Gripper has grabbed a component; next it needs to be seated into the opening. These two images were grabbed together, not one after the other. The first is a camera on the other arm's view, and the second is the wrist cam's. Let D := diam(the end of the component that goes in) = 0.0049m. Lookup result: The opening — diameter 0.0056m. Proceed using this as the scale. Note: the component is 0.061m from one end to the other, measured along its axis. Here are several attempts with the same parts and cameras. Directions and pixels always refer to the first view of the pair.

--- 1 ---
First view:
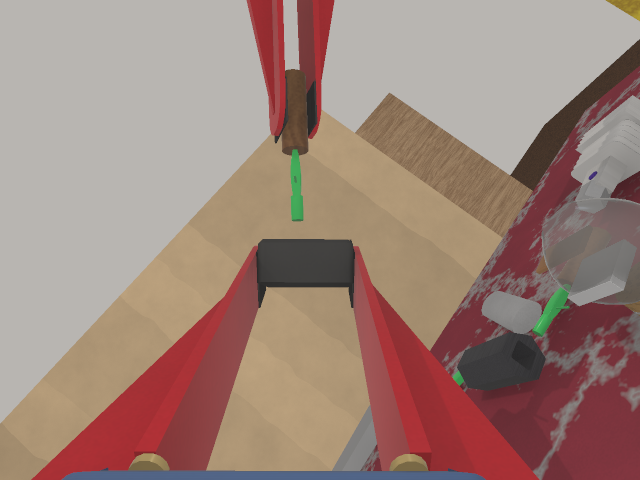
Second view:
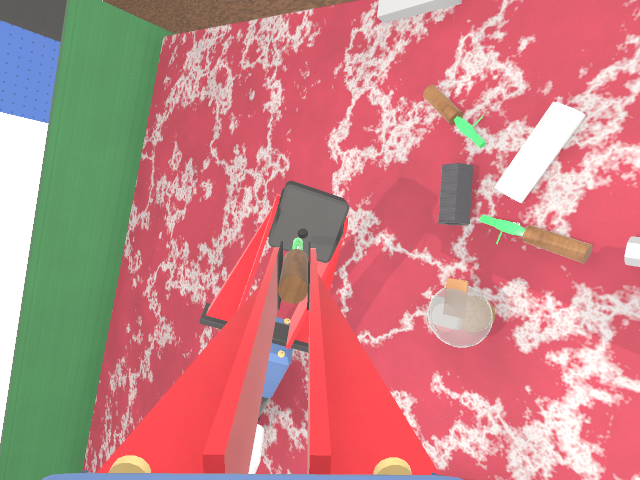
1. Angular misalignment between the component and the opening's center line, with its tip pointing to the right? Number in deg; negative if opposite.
3

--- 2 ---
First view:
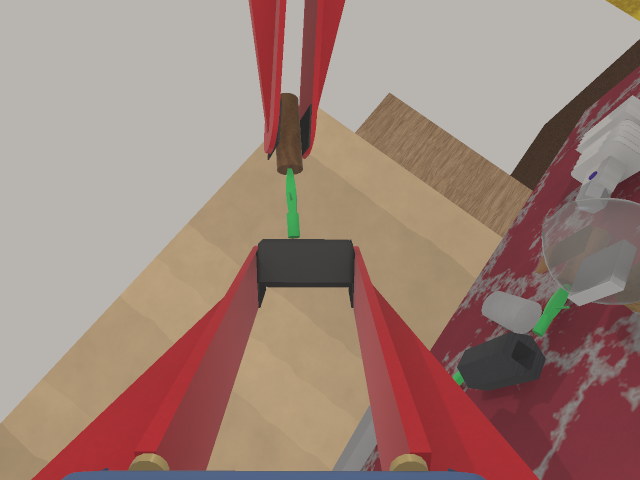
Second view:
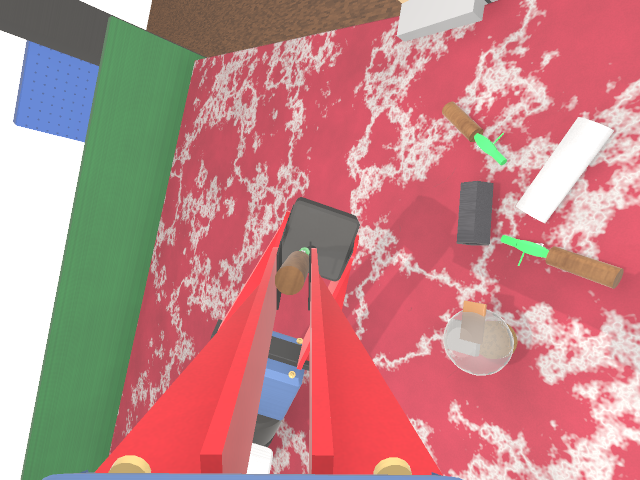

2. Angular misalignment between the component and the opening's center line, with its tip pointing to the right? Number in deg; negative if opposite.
4

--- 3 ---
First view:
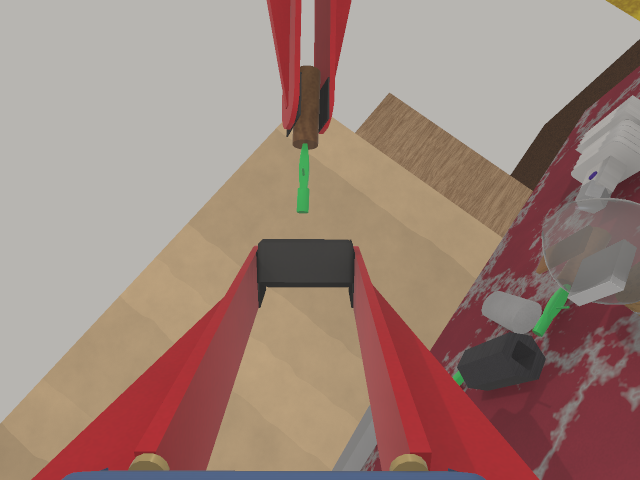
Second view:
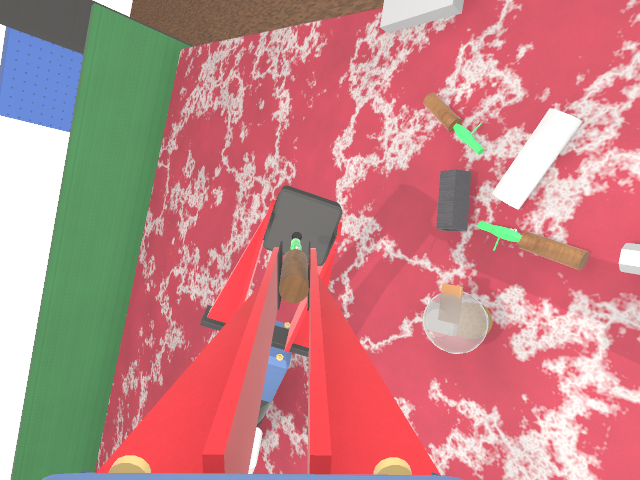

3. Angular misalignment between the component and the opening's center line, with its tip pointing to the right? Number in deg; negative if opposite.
-2

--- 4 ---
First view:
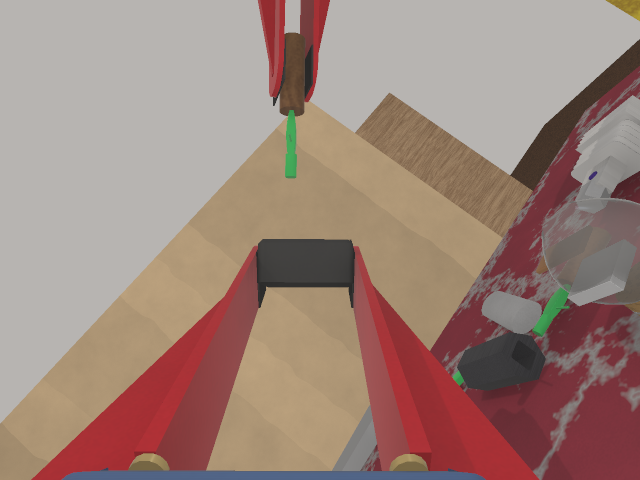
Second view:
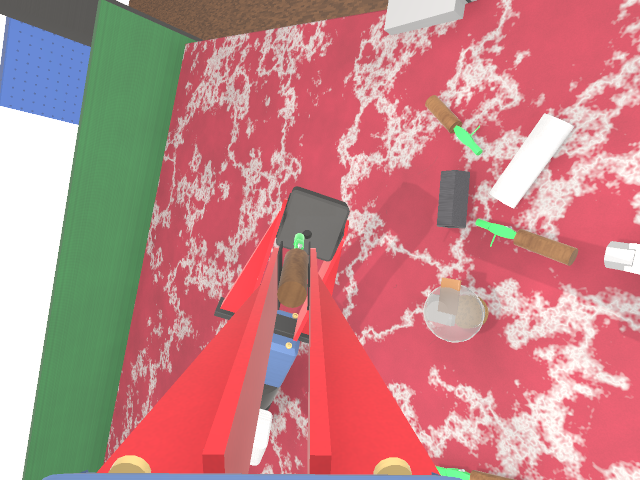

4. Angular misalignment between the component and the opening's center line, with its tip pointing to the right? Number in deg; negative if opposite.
0
